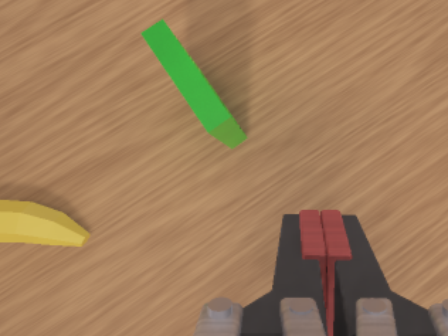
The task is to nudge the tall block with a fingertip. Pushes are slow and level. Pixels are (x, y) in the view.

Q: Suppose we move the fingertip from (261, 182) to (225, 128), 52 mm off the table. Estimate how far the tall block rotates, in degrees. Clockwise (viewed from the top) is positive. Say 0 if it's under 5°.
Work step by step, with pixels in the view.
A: In the view, it goes mostly up.
The center of mass is at (202, 94).
The push's line passes through the center of mass.
Pushing up, through the center of mass, slides it with almost no turn.
Answer: 0
